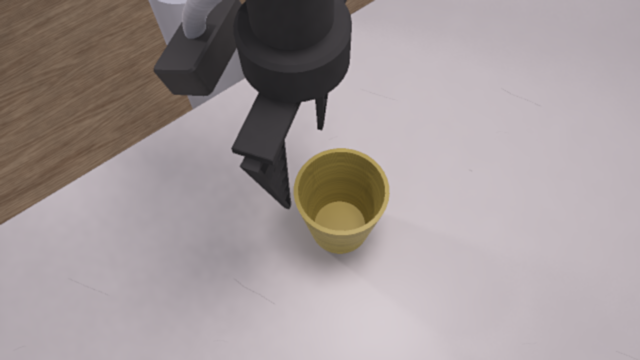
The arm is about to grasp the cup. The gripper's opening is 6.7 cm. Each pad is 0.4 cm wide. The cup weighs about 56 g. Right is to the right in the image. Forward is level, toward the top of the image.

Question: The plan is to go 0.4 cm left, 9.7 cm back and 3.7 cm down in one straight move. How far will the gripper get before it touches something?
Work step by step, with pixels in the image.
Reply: Path of the gripper's tip: [304, 165] to [299, 303]
Height above the table: 9.7 cm to 6.0 cm
After 7.4 cm, a finger hits the cup at [313, 223].
Answer: About 7.4 cm
